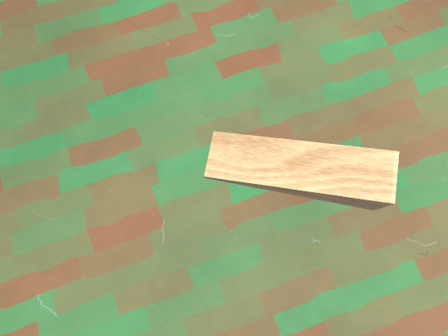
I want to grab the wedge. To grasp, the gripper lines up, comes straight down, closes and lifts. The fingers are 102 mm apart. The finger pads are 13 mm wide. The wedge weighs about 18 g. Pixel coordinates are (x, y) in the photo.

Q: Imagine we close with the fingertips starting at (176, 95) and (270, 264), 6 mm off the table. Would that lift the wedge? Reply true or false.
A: false
